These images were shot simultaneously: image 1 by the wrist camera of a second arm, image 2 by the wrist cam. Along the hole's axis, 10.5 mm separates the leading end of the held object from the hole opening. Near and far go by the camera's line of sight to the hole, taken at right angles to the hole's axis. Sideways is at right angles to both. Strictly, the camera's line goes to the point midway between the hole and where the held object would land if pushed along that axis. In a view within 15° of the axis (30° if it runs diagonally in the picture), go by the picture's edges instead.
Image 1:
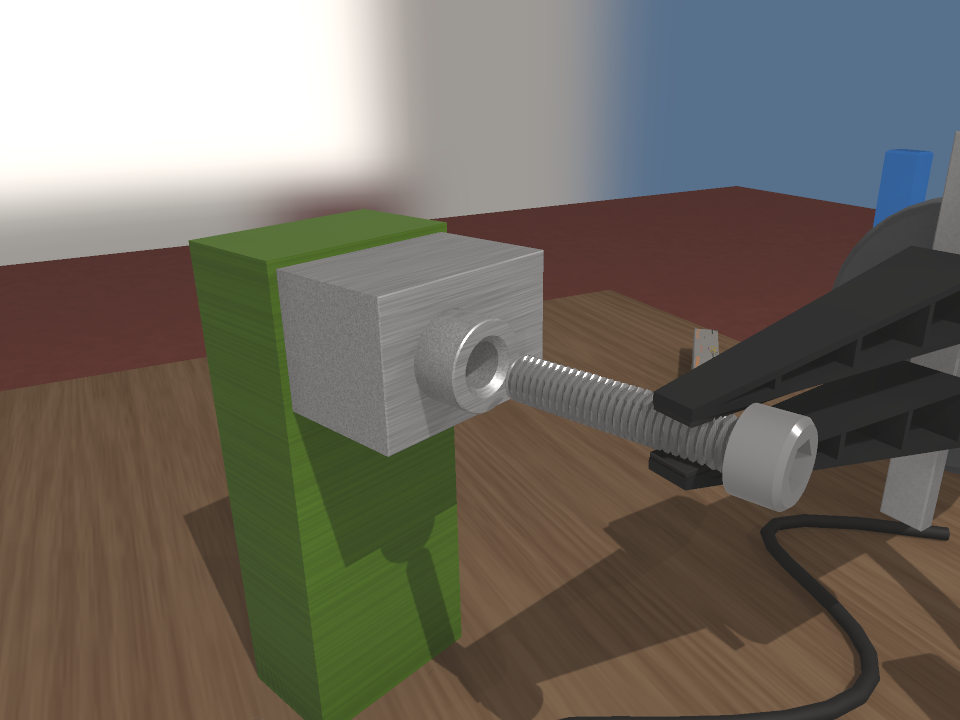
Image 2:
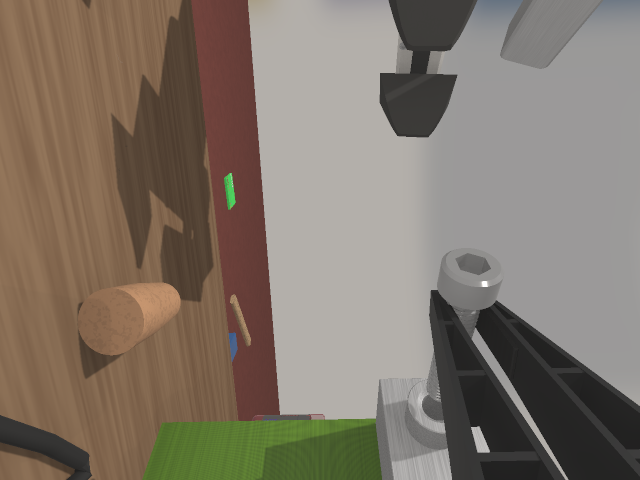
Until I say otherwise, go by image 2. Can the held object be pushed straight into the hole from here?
Yes. It's lined up and straight, so push it straight in.
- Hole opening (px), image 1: x=488, y=367
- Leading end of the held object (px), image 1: x=519, y=377
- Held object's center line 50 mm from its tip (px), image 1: x=710, y=437
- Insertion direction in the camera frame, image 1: [-0.73, -0.23, 0.64]
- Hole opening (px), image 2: x=437, y=404
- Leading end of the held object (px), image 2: x=440, y=390
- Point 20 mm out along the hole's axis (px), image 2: x=444, y=376
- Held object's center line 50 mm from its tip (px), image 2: x=462, y=304
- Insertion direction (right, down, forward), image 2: [0.04, 0.81, 0.59]
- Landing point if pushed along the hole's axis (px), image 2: x=437, y=404
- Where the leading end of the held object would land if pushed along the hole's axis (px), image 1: x=487, y=367
